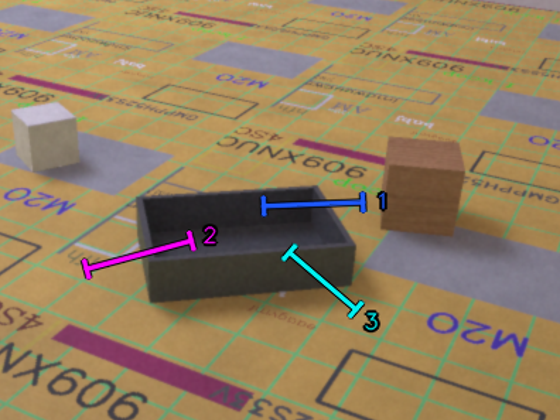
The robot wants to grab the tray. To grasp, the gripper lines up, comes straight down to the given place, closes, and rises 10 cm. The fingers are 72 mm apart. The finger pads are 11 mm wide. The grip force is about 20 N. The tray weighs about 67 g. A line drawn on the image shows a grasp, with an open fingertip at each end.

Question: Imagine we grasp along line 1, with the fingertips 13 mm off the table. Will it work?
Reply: No.
